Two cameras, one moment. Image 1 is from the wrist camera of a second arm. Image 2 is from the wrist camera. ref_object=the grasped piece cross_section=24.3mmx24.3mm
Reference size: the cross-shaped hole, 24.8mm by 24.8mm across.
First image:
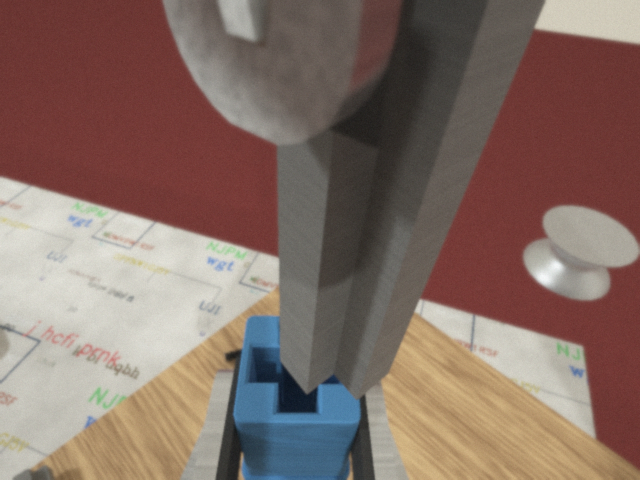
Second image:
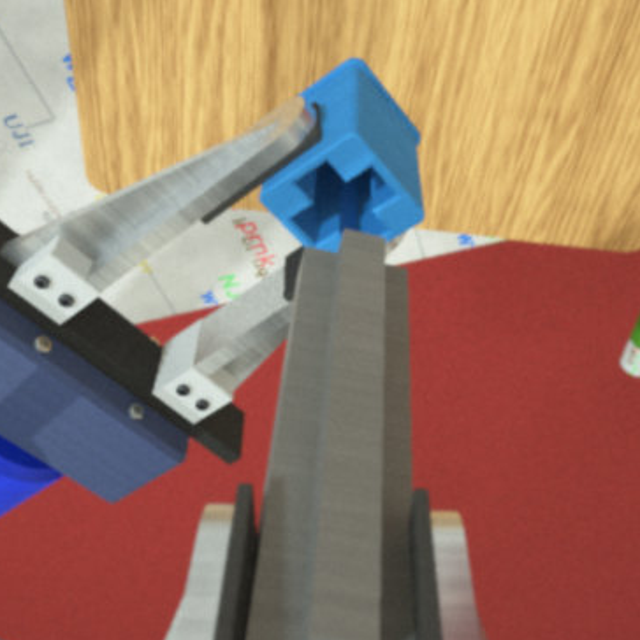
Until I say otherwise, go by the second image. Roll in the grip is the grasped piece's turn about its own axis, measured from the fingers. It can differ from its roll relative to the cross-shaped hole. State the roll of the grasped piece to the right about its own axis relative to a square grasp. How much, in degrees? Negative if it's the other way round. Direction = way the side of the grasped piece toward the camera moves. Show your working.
Across its tip, its midline runs from (306, 258) to (397, 278)
Square in the fingers, that would run from (305, 266) to (398, 271)
So it's rolled about 12° to the right
So: +12
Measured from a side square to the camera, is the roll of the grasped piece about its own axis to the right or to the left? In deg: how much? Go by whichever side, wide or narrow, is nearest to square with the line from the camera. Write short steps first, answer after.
Across its tip, its midline runs from (306, 258) to (397, 278)
Square to the camera, that would run from (305, 265) to (398, 272)
So it's rolled about 11° to the right
So: right, 11 degrees
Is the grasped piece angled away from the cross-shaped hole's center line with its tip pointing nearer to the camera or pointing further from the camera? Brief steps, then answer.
If it were straight, the grasped piece would be seen about 39° from end-on
It's seen about 41° from end-on
Its rear end leans 41 - 39 = 2° further from the camera, so its tip points nearer to the camera
So: nearer
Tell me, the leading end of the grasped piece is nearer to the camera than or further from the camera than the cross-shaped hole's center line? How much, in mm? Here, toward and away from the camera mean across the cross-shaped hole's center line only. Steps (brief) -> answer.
The second image: tip at (352, 268), cross-shaped hole at (342, 208)
The first image: tip at (335, 348), cross-shaped hole at (298, 363)
Let g be the gap along the axis, d the offset away from the second image's camera, and s the offset to the right in the second image
s ≈ 2.7 mm
In the second image it looks 14.0 mm out along the axis: 0.56 g + 0.83 d - 0.01 s = 14.0
In the first image it looks 3.4 mm out along the axis: 0.49 g - 0.54 d + 0.68 s = 3.4
Solving: g = 12.5 mm, d = 8.5 mm
So: further, 8.5 mm
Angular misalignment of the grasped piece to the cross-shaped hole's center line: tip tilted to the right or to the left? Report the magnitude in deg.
right, 2 degrees
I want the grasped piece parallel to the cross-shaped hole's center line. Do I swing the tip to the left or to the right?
left
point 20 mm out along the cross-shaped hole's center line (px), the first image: (299, 317)
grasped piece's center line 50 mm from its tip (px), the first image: (367, 176)
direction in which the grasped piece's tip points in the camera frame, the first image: [-0.06, 0.68, 0.73]
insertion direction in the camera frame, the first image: [-0.04, 0.72, 0.69]
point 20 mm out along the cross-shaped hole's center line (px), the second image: (340, 259)
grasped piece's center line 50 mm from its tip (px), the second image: (339, 449)
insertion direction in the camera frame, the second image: [0.03, -0.61, 0.79]
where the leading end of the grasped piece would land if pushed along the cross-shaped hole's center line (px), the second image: (352, 237)
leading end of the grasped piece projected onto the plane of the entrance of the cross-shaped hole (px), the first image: (331, 375)
